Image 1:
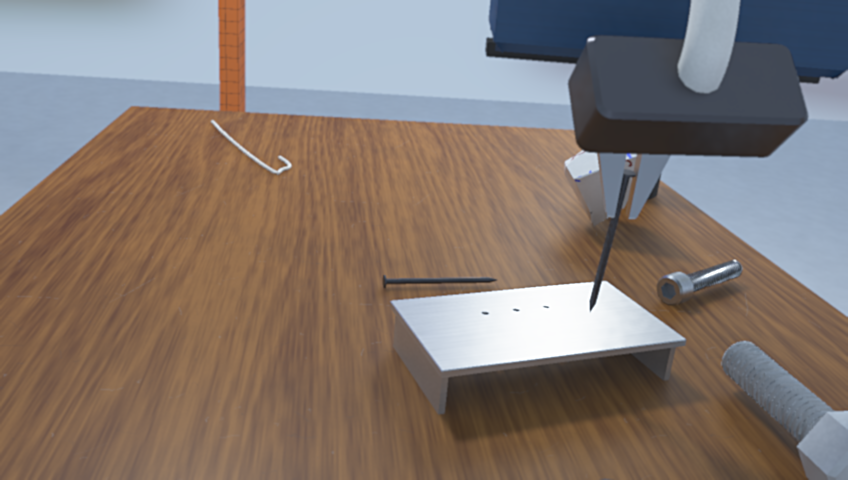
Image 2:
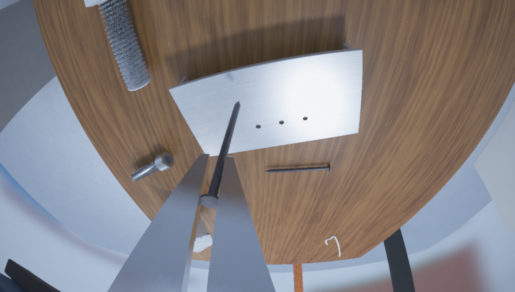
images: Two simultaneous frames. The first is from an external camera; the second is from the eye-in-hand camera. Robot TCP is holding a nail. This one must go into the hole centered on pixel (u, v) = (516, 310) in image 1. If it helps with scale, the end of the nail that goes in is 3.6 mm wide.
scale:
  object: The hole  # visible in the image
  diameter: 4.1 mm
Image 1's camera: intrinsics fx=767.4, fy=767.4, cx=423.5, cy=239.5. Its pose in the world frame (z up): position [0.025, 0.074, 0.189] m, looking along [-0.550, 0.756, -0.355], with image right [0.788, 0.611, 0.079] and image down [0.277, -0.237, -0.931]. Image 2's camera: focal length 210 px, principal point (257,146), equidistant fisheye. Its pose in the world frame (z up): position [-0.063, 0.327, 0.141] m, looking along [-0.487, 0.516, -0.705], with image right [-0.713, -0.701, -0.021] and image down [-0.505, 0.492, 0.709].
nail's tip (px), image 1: (589,312)
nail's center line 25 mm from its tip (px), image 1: (602,265)
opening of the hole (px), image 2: (281,122)
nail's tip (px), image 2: (238,101)
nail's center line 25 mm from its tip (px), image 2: (231,125)
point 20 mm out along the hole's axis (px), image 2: (283,142)
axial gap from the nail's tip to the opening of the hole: 12 mm
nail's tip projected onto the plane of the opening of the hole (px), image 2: (240,91)
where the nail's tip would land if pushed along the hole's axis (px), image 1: (586,334)
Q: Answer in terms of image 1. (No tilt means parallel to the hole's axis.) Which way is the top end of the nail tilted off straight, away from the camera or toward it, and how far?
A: Toward the camera, 3 degrees
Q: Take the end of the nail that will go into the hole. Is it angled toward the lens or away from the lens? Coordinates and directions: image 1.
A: Away from the lens
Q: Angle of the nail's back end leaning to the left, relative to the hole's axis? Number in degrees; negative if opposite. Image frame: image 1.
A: -4
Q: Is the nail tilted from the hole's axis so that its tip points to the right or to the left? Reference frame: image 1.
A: left
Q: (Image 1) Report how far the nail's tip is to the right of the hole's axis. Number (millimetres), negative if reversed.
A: +35
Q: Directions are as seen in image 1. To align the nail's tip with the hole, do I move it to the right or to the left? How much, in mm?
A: 35 mm left
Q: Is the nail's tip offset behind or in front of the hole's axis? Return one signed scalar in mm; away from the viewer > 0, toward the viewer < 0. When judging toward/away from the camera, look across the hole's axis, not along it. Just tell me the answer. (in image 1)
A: -15
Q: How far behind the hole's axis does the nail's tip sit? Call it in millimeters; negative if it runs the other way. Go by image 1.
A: -15
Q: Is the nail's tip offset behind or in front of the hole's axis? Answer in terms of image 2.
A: in front
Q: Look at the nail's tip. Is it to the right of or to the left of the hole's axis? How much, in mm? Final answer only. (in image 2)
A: 28 mm left
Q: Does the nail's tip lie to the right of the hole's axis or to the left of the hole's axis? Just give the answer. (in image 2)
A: left
